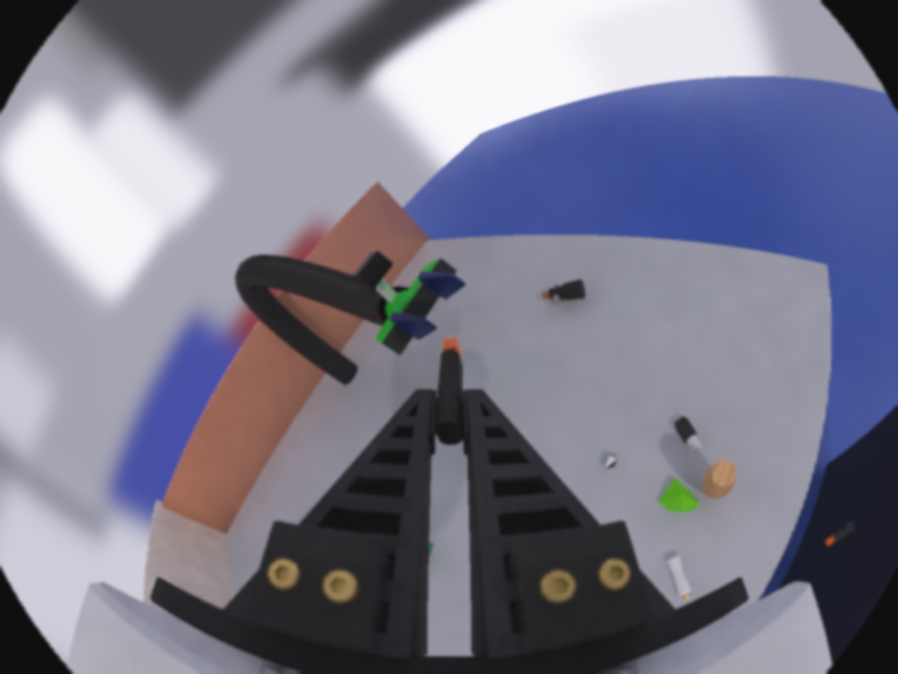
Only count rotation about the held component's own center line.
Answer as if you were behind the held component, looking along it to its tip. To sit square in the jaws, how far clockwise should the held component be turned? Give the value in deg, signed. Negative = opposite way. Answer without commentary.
14

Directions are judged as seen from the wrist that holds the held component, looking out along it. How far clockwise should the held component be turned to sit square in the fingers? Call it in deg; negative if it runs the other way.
14
